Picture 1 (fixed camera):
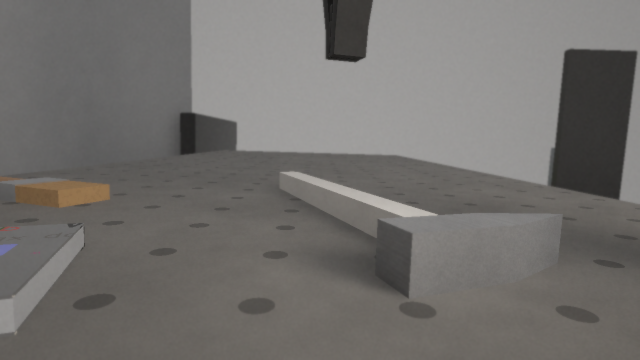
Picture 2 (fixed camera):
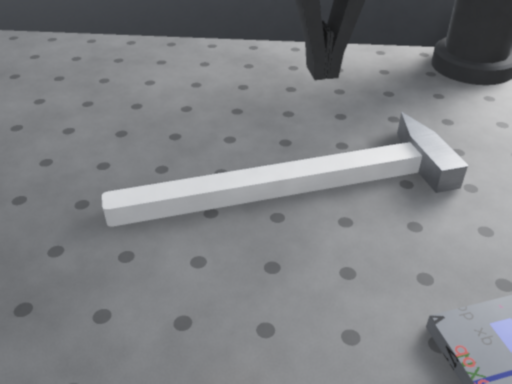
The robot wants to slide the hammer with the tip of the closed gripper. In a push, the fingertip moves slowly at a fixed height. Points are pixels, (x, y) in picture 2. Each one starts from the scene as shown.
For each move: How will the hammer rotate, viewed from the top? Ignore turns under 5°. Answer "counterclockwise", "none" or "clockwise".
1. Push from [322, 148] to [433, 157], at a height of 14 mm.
counterclockwise
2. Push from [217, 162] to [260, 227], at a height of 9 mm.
counterclockwise
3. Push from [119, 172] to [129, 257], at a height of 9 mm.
counterclockwise
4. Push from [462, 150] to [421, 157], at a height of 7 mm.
none
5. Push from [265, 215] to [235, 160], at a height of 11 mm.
clockwise
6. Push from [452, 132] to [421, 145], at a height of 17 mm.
none
